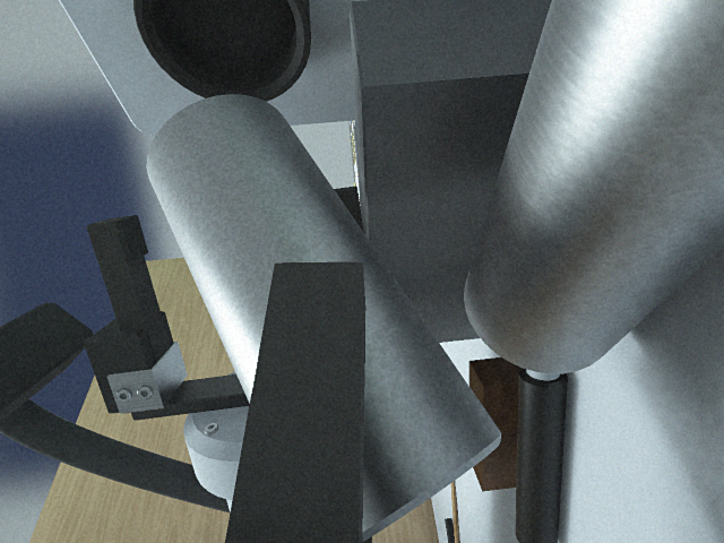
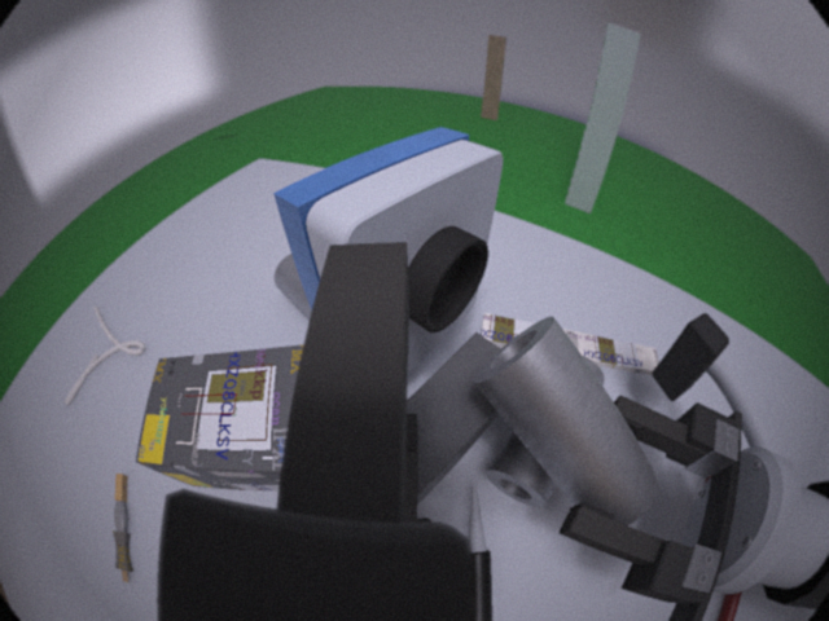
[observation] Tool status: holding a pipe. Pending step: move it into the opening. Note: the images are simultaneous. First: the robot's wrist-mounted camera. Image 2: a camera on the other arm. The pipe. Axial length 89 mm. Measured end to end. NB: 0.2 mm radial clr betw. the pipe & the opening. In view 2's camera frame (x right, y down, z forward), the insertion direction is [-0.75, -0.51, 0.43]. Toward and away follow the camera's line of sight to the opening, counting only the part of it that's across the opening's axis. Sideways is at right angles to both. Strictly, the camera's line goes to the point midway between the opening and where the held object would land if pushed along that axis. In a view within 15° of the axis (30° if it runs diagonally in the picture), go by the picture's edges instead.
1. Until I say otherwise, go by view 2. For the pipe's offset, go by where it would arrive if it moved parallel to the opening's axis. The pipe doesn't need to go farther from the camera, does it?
Yes, it does.
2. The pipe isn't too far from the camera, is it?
No, it isn't.
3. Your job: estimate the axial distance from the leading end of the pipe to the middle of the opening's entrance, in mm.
33.5 mm
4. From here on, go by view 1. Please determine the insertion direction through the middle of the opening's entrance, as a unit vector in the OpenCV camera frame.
[-0.10, -0.85, 0.52]
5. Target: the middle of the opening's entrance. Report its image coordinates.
(227, 34)
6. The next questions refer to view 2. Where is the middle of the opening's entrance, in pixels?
(460, 288)
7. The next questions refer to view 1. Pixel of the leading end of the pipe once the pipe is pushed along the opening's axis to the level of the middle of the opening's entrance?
(233, 79)
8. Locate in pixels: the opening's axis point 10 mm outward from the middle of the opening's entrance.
(224, 56)
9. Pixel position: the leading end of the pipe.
(225, 159)
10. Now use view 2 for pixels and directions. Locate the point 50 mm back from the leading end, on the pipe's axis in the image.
(584, 444)
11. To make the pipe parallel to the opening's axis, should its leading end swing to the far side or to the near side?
far side
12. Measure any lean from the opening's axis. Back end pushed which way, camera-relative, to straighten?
Toward the camera.
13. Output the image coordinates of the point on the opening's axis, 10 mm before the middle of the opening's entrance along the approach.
(479, 300)
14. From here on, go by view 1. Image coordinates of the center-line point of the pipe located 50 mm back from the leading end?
(314, 317)
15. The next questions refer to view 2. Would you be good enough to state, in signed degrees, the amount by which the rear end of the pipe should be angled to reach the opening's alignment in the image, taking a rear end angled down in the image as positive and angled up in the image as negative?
-19°
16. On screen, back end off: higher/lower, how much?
Lower, 19°
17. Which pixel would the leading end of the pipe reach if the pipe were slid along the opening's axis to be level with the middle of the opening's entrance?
(441, 302)
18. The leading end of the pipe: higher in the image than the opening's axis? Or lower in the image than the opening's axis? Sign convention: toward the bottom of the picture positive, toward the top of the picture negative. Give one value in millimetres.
8.8
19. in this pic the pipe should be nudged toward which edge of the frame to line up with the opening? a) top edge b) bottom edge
a
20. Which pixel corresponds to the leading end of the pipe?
(513, 349)
